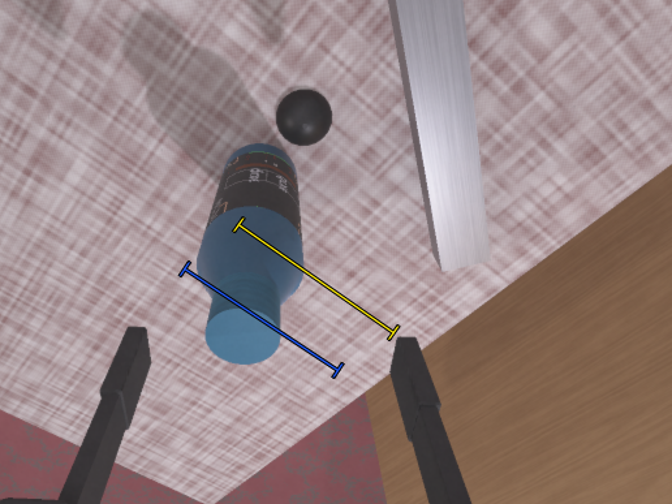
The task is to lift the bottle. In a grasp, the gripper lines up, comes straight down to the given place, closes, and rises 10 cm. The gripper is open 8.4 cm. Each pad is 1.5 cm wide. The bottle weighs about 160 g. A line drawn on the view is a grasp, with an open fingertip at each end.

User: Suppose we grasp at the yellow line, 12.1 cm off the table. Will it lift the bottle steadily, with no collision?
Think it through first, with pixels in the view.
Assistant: Open fingertips: [238, 224] and [393, 332]
Way in: clear.
Between the pads: nothing. They close 0.4 cm to the side of it.
Answer: No
